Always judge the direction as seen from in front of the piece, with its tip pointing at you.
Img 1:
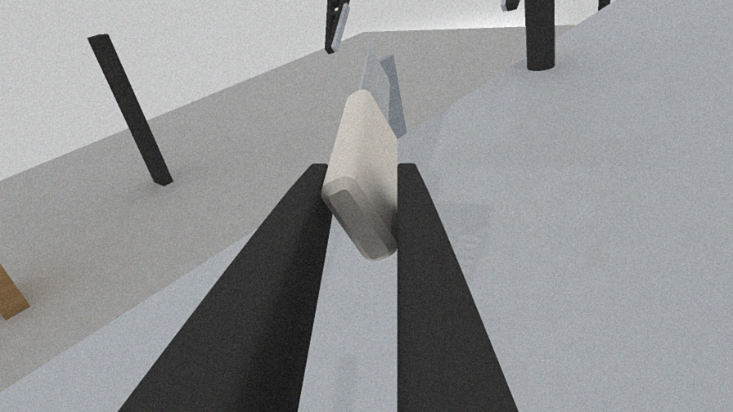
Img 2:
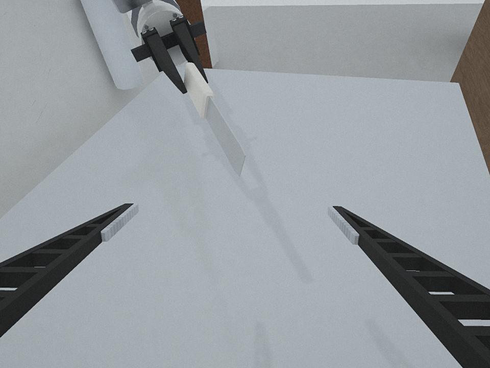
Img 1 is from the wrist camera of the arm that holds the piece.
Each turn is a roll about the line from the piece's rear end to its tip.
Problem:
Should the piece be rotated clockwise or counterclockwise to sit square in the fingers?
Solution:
counterclockwise
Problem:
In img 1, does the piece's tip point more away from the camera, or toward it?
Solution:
away
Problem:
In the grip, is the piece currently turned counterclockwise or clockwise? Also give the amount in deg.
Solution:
clockwise, 29°
